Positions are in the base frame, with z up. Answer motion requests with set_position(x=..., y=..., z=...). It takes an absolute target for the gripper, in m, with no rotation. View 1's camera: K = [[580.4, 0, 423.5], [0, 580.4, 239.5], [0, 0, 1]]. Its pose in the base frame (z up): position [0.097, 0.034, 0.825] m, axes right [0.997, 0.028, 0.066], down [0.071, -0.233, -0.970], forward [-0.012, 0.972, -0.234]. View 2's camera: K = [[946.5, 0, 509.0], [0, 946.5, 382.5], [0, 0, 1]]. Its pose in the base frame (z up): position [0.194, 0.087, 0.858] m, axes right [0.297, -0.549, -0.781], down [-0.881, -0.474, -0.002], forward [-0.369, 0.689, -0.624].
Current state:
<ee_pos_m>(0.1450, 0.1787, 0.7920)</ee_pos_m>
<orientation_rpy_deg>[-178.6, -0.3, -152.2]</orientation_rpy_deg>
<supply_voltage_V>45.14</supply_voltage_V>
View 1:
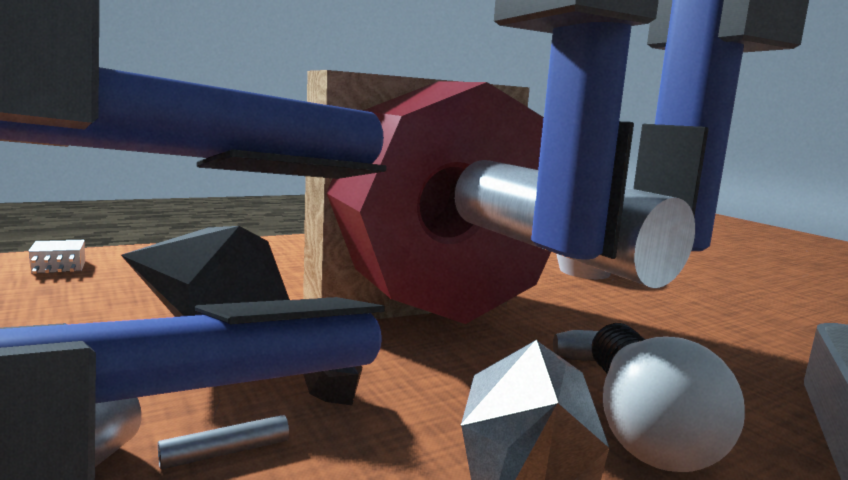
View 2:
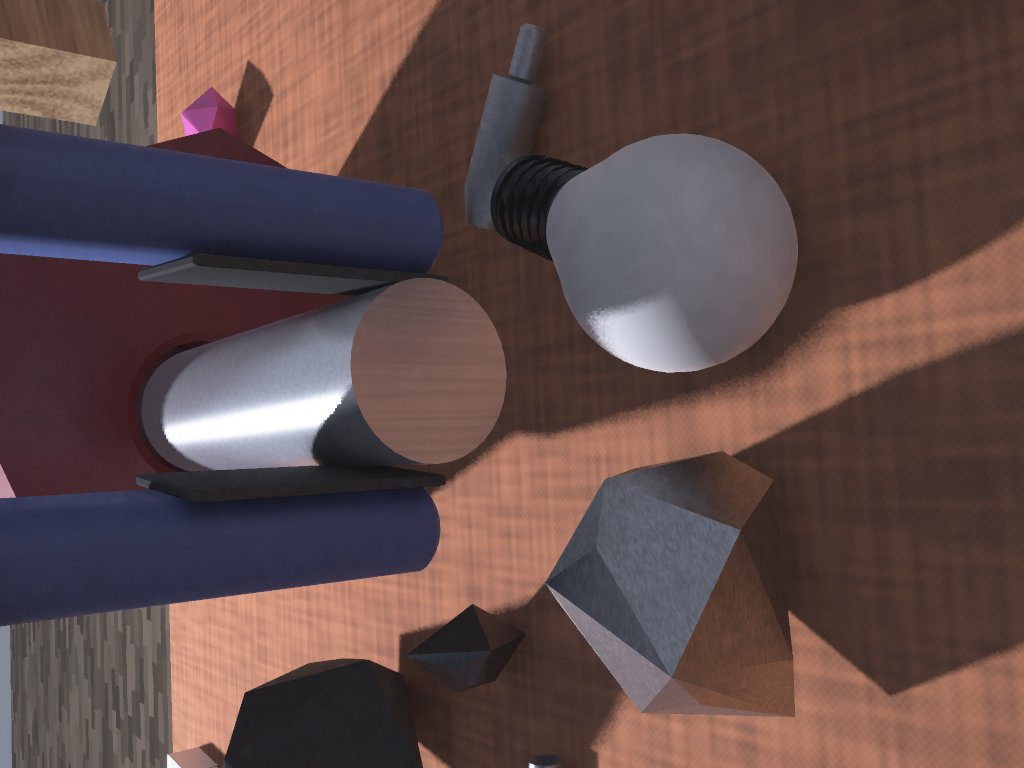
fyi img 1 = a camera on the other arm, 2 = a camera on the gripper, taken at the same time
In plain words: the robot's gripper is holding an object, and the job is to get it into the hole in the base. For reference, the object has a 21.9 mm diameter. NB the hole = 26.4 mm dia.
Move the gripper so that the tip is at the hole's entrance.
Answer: set_position(x=0.1369, y=0.1935, z=0.7850)
